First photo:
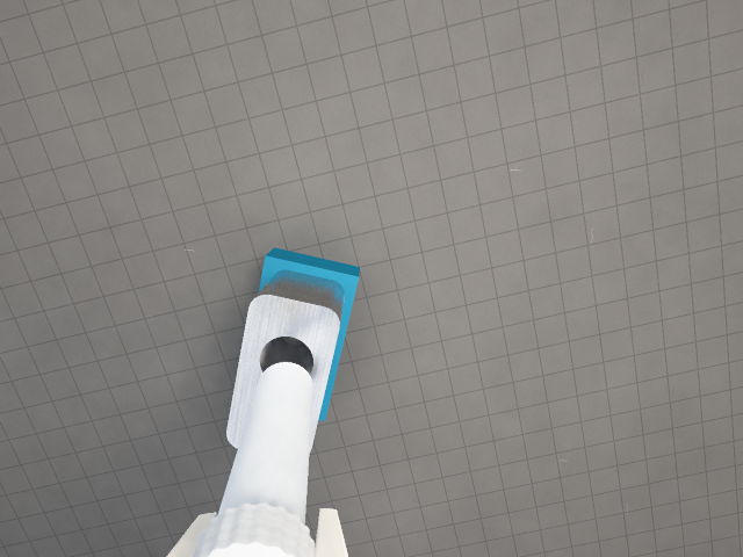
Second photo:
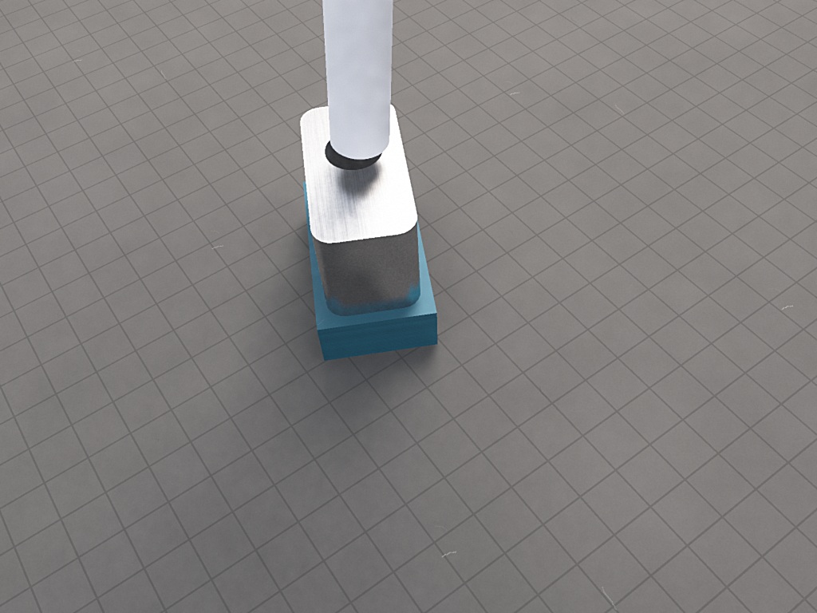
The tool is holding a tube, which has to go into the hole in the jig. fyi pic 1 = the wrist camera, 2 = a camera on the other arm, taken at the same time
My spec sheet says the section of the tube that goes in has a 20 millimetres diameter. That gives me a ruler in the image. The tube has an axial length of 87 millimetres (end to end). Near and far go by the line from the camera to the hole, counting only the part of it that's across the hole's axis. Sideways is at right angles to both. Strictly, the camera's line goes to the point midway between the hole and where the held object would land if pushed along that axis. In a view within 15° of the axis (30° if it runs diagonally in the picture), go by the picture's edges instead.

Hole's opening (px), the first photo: (286, 361)
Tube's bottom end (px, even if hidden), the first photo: (285, 386)
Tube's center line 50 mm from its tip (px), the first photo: (270, 473)
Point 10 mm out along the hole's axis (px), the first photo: (281, 373)
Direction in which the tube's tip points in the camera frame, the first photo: [-0.09, -0.25, 0.96]
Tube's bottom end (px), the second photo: (359, 141)
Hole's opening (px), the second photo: (354, 149)
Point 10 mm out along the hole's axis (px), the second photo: (351, 127)
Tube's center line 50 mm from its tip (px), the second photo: (357, 4)
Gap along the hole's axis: 0.83 cm
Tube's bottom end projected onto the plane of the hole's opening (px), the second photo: (362, 159)
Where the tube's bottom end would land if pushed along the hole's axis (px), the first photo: (289, 376)

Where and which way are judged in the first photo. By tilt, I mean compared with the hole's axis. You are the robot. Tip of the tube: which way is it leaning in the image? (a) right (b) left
b

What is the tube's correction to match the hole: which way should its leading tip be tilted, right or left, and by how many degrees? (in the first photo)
Right, 4.5 degrees

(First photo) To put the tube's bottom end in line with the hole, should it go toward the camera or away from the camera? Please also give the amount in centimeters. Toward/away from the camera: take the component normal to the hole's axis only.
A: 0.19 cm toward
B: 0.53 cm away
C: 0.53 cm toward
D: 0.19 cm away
C

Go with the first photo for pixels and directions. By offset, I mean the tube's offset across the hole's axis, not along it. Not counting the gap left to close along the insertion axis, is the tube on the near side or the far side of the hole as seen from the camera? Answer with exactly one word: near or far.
far

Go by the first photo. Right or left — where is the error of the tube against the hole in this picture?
Right

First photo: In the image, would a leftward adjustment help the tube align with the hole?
Yes

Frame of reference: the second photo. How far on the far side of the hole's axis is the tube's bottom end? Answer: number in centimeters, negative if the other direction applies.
-0.56

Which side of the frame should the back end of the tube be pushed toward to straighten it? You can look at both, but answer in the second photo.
Left

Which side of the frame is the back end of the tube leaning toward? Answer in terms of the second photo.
Right

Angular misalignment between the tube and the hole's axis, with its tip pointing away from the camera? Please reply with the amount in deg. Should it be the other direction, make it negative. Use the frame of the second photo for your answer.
-1.1
